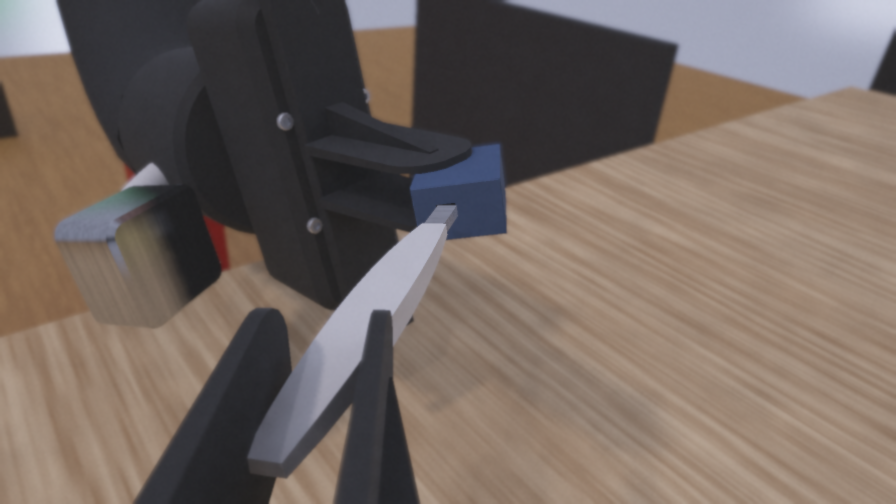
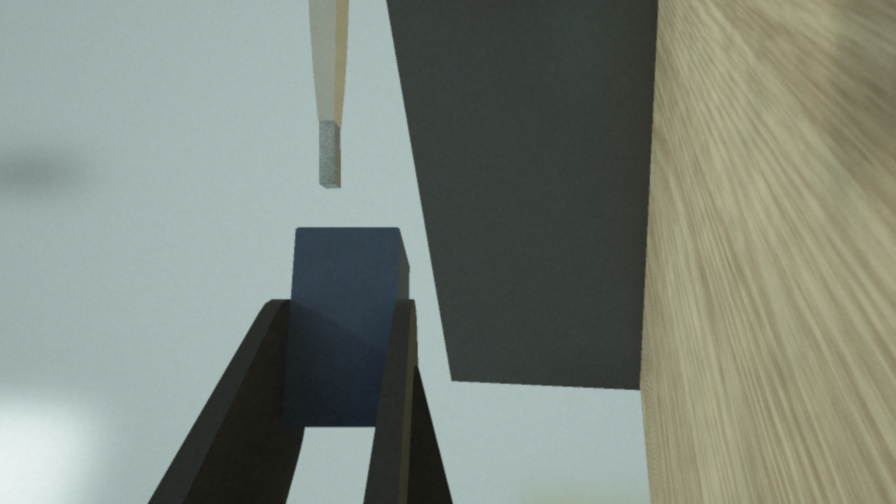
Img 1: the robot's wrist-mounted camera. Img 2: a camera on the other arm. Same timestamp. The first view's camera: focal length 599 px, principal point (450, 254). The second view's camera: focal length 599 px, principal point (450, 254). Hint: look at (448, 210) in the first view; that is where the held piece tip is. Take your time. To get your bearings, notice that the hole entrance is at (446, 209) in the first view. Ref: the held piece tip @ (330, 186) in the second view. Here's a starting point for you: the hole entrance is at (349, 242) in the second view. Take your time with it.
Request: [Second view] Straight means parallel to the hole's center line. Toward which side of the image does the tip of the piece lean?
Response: Right
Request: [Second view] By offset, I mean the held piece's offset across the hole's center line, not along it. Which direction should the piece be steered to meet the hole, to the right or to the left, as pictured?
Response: It should be steered to the right.
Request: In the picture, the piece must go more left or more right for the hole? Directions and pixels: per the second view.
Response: More right
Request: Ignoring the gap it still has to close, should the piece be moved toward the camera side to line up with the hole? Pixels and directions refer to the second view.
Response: Yes
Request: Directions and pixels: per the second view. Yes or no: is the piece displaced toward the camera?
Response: No
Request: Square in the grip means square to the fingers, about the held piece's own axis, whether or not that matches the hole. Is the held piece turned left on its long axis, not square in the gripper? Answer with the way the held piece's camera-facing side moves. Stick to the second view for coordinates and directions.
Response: No
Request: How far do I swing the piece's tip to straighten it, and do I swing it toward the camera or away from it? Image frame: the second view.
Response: 12°, toward the camera
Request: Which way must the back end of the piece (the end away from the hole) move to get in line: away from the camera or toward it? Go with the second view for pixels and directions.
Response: Away from the camera
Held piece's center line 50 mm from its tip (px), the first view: (351, 346)
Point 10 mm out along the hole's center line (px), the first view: (442, 227)
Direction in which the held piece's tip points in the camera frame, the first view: [0.28, -0.46, 0.85]
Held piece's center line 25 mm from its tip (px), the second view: (329, 28)
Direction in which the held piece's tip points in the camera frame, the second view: [0.02, 1.00, -0.06]
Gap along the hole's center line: 9.5 mm
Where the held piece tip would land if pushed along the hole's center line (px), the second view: (326, 245)
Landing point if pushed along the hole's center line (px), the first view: (451, 194)
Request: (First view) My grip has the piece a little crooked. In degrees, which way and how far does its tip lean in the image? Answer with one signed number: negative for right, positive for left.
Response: -12°
